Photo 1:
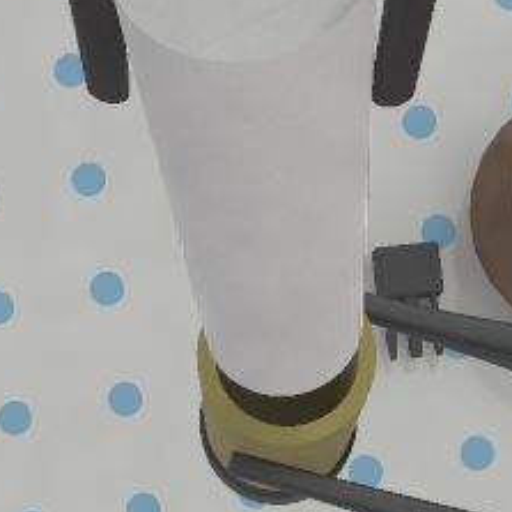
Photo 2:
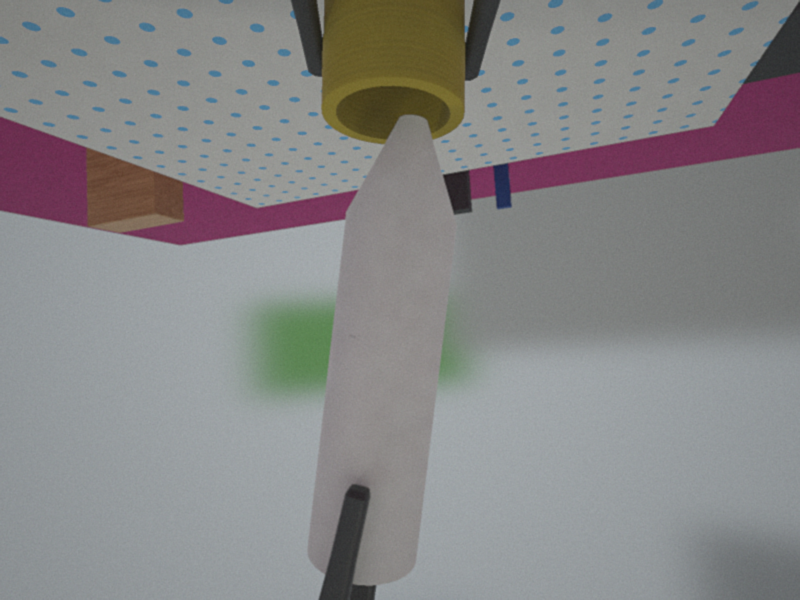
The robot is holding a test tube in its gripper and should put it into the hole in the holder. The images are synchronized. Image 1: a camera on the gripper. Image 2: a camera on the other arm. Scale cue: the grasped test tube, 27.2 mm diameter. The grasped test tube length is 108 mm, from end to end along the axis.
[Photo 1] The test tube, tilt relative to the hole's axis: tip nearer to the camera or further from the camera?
Nearer

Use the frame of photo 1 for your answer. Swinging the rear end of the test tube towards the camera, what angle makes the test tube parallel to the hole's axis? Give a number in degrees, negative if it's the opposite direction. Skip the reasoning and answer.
6.4

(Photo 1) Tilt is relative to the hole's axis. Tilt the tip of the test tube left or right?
Left

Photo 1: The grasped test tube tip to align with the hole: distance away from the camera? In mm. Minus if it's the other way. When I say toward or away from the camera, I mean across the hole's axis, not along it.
5.0

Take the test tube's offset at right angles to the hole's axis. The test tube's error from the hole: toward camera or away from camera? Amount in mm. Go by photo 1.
Toward camera, 5.0 mm.
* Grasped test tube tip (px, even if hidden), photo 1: (289, 378)
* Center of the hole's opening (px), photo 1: (286, 355)
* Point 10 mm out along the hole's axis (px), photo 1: (289, 339)
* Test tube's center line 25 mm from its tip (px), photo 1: (283, 320)
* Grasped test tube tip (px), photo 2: (413, 120)
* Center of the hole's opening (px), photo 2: (393, 115)
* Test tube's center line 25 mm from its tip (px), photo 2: (401, 221)
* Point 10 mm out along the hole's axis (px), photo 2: (392, 155)
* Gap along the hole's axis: 1.7 mm
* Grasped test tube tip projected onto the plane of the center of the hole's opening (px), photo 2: (413, 113)
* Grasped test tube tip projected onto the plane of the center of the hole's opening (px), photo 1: (289, 381)

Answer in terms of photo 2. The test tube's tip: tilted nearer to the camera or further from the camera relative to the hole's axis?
Nearer

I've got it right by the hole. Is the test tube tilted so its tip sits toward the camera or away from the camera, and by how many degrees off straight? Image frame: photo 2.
Tip toward the camera, 6.3°

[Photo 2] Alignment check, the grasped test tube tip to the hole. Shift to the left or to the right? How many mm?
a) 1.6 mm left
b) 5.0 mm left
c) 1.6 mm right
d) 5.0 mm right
b

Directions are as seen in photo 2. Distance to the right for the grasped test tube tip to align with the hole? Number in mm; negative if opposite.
-5.0
